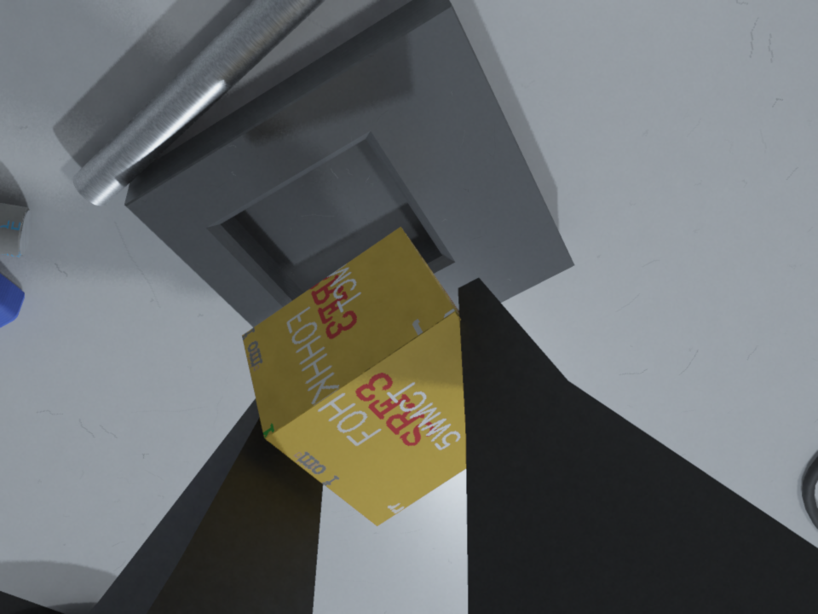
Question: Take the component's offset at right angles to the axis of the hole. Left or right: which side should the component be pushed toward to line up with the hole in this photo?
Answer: left
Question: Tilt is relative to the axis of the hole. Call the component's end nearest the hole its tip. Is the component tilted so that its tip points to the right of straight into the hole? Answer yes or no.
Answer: no
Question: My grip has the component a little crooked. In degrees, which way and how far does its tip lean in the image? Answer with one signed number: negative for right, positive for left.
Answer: 9°
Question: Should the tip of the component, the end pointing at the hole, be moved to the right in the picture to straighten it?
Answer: Yes
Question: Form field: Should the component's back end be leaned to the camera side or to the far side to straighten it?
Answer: The back end should be leaned 4° to the far side.
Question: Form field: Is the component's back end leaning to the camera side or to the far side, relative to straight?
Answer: The back end leans 4° to the camera side.
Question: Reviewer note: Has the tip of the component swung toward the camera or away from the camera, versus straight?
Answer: The tip has swung 4° away from the camera.
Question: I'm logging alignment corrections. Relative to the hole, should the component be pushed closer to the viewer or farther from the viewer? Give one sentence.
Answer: It should be pushed farther from the viewer.
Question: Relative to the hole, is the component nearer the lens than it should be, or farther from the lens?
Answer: Nearer
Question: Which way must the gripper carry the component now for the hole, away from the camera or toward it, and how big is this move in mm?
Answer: Away from the camera, 1 mm.
